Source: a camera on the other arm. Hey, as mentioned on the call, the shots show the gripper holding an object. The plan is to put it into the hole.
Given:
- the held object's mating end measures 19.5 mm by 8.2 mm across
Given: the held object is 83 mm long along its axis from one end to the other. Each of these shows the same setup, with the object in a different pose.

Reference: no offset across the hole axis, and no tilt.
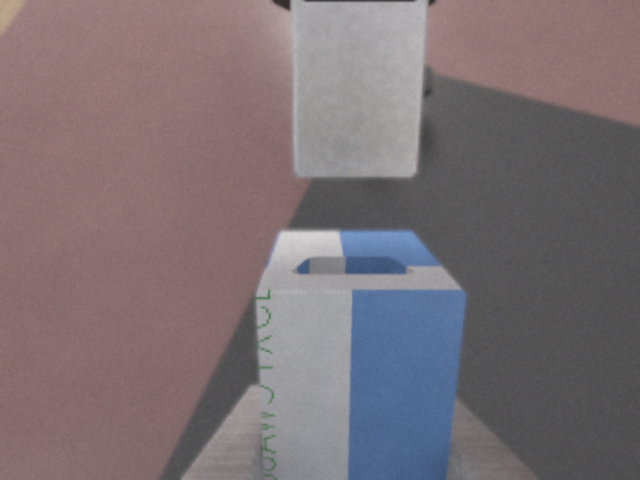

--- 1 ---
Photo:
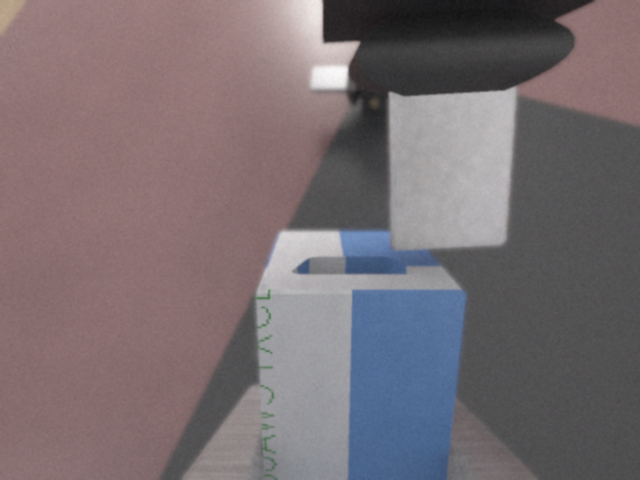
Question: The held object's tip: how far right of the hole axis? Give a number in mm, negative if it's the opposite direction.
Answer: 15.5
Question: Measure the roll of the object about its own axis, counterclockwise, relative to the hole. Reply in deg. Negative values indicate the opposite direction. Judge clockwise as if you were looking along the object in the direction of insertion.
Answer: 0
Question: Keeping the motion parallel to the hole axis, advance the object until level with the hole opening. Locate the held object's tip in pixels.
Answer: (440, 262)
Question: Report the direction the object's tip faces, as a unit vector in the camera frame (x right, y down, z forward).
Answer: [0.05, 0.96, 0.27]
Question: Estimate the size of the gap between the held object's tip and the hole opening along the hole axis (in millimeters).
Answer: 3.9

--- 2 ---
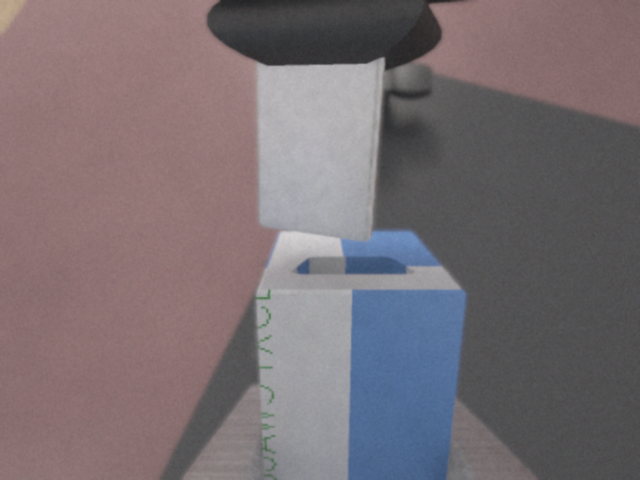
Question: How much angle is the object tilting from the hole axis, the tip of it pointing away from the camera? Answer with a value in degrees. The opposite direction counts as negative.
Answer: 0
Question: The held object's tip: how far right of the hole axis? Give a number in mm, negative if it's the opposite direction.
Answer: -5.5
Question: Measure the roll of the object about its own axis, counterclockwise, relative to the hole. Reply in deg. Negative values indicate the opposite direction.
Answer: -23
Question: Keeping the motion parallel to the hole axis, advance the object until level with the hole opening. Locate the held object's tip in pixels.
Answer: (319, 270)
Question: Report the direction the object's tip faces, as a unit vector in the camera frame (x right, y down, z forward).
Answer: [-0.04, 0.96, 0.27]
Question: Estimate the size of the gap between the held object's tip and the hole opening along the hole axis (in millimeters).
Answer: 7.4

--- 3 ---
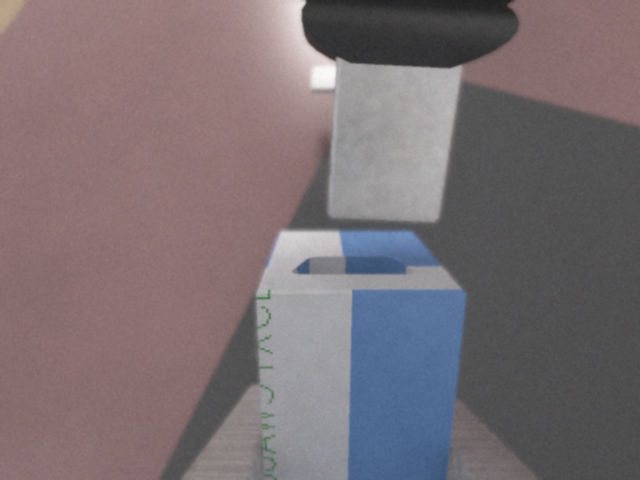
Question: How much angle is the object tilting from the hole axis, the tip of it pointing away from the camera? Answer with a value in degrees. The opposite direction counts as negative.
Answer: 4
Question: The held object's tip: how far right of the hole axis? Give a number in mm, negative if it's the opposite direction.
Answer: 4.8
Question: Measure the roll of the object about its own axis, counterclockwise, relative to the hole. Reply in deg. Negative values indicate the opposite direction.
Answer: 1
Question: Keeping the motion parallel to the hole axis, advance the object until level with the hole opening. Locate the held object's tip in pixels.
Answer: (378, 257)
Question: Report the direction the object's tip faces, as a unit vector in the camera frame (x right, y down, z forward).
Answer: [-0.05, 0.94, 0.34]
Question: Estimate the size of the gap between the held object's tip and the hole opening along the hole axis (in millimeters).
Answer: 8.3

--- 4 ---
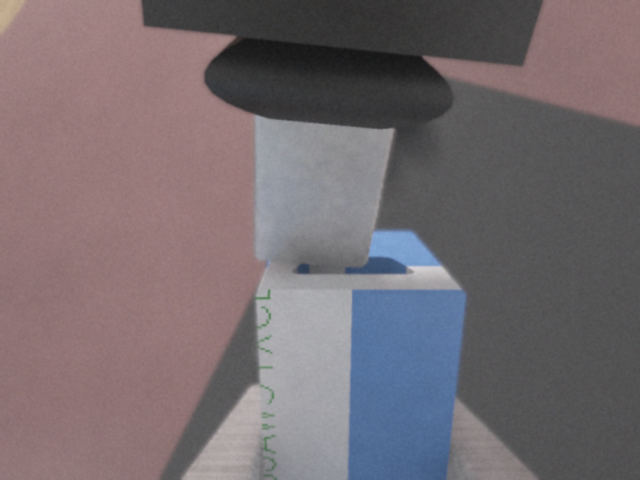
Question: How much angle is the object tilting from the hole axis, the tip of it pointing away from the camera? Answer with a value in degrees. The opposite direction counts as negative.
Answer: 19
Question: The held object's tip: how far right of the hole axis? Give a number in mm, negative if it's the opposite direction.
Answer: -7.3
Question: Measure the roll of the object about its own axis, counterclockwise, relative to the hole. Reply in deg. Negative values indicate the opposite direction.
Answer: 1
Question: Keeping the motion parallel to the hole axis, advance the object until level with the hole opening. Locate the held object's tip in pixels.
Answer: (310, 262)
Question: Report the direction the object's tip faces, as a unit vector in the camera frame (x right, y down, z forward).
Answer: [-0.10, 0.82, 0.56]
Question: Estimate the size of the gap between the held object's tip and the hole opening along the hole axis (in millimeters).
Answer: 2.2

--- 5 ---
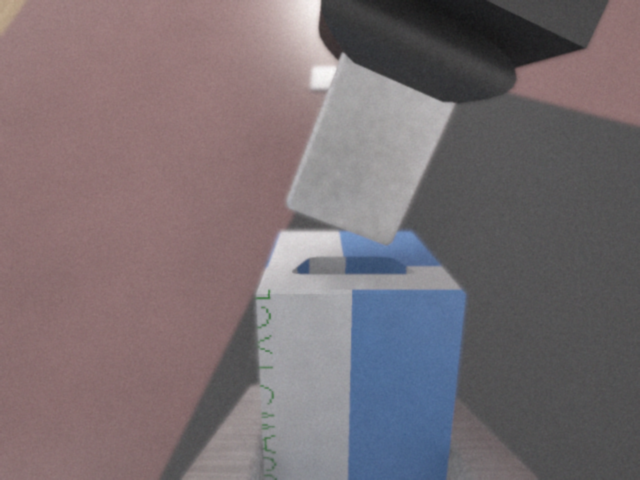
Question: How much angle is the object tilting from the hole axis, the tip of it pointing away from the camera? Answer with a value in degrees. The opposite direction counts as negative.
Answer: -2
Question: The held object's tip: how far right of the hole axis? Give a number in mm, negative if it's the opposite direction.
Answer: -2.8
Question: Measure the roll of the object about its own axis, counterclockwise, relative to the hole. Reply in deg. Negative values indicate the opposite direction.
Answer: 2
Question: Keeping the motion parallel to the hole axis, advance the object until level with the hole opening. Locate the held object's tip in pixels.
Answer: (336, 260)
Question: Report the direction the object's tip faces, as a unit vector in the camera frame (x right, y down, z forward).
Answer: [-0.37, 0.90, 0.24]
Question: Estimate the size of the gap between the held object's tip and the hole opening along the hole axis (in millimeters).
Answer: 7.2

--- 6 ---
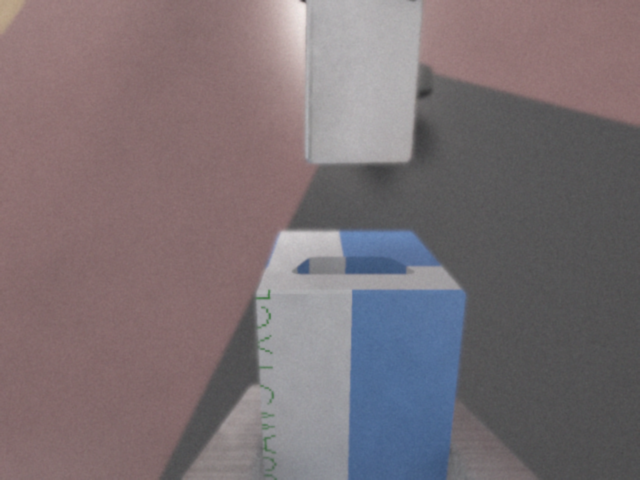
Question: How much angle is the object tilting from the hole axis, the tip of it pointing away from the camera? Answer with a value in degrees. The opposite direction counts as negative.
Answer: 0
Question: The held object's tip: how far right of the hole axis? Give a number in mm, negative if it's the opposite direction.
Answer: -0.4
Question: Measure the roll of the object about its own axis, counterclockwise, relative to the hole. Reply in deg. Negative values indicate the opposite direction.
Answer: 22
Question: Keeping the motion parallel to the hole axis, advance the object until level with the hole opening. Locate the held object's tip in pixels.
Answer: (349, 258)
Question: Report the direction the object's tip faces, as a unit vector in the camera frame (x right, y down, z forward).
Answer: [-0.02, 0.96, 0.27]
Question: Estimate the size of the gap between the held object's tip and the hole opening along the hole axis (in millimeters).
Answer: 17.8

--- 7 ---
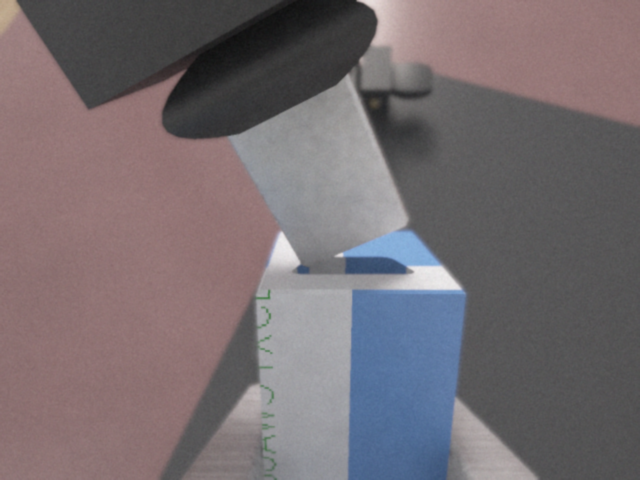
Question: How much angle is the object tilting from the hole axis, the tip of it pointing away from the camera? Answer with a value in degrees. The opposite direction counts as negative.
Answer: 15
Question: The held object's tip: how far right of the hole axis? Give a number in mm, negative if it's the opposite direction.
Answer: 0.3
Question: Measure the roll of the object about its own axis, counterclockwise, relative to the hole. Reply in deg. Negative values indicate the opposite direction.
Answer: -2
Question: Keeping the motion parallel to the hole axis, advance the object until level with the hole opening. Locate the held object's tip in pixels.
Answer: (353, 264)
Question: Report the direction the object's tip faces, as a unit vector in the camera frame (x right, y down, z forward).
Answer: [0.43, 0.79, 0.43]
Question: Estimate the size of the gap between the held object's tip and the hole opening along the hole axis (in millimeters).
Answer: 5.1
